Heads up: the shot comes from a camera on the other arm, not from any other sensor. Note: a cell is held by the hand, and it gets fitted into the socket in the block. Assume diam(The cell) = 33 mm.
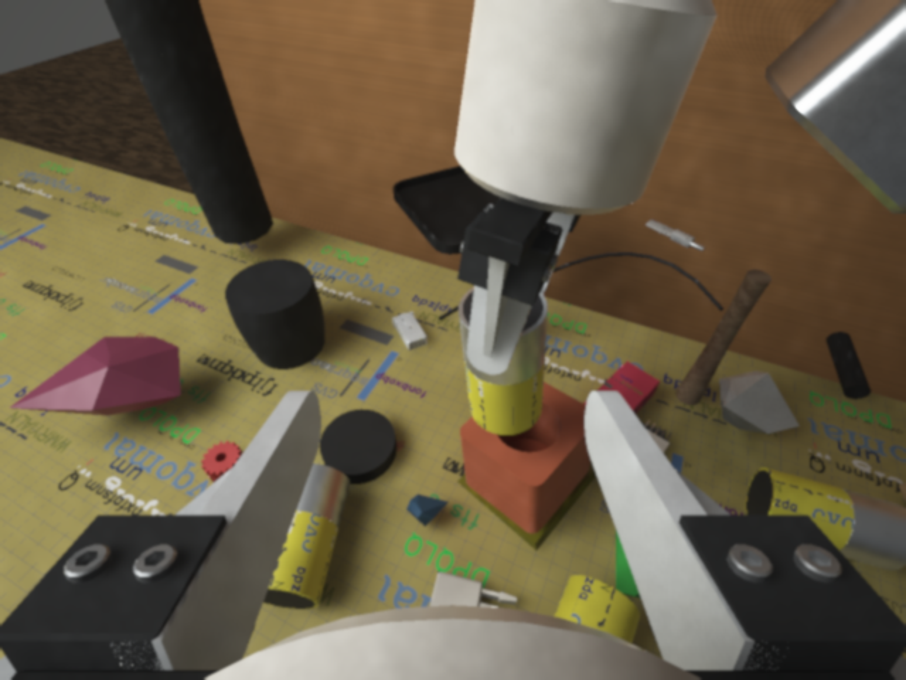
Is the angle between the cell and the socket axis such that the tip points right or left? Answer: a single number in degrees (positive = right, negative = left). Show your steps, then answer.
Tip at (505, 404)
20 mm back along its center line: (504, 377)
If it were straight, that would be at (505, 374)
The difference has a component of 0.1 px left
At about 2.33 px/mm, that's 0.1 / 2.33 = 0.0 mm
Its back end leans asin(0.0 / 20) = 0° that way
So: 0

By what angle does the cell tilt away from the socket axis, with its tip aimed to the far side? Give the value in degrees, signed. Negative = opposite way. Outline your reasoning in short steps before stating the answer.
If it were straight, the cell would be seen about 40° from end-on
It's seen about 36° from end-on
Its back end leans 40 - 36 = 4° to the near side, so its tip points to the far side
So: +4

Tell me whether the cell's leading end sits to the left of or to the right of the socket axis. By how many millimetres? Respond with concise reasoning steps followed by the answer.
Tip at (505, 404), socket at (527, 424)
Gap along the axis ≈ 28.6 mm
Pushed straight in, it lands at (506, 441)
Its miss has a component of 20.8 px left
Scale that way ≈ 1.98 px/mm
Offset = 20.8 / 1.98 = 10.5 mm
So: Left, 10.5 mm

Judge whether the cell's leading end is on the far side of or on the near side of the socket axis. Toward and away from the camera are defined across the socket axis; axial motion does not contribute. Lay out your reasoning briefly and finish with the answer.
Tip at (505, 404), socket at (527, 424)
Gap along the axis ≈ 28.6 mm
Pushed straight in, it lands at (506, 441)
Its miss has a component of 18.0 px to the near side
Scale that way ≈ 1.61 px/mm
Offset = 18.0 / 1.61 = 11.2 mm
So: Near side
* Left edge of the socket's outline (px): (494, 423)
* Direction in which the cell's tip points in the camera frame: [0.10, 0.70, 0.71]
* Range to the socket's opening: 25.0 cm
